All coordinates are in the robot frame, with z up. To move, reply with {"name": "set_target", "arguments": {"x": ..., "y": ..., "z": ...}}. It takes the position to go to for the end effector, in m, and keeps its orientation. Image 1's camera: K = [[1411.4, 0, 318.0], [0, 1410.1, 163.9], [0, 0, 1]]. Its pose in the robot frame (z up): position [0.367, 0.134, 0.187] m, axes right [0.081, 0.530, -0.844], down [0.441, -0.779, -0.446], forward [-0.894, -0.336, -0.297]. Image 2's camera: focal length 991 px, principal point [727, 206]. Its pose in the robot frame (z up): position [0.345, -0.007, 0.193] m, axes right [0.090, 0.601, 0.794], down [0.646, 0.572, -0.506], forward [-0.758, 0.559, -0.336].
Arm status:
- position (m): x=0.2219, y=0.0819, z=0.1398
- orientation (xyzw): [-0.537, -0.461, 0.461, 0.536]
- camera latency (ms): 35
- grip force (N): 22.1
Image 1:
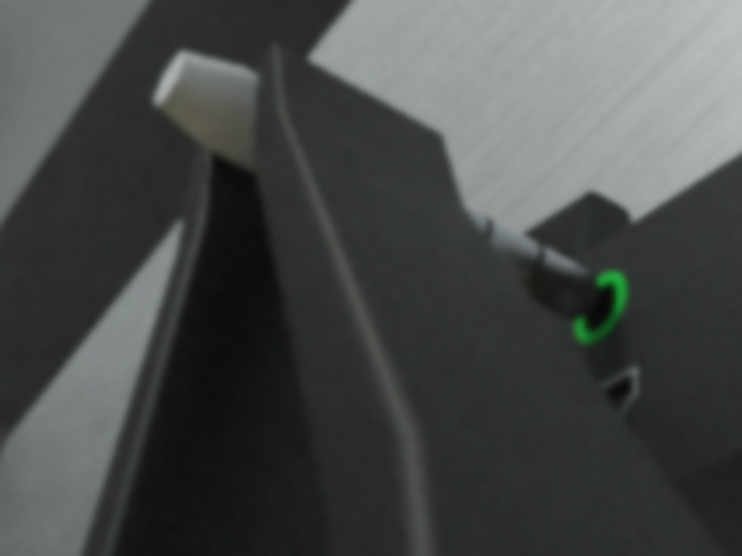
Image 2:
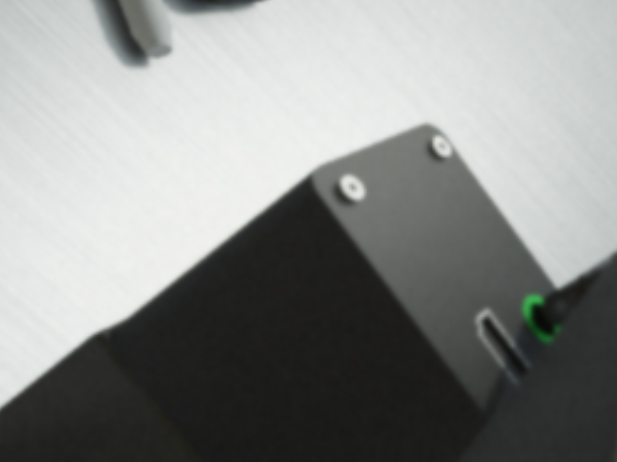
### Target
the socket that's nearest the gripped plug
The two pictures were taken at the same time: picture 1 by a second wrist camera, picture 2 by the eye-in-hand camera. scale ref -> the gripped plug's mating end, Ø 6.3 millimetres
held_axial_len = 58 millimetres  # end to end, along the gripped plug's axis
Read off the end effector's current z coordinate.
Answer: 0.1398 m

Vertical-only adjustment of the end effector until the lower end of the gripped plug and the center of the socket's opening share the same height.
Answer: {"name": "set_target", "arguments": {"x": 0.2219, "y": 0.0819, "z": 0.1379}}

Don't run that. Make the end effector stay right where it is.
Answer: {"name": "set_target", "arguments": {"x": 0.2219, "y": 0.0819, "z": 0.1398}}
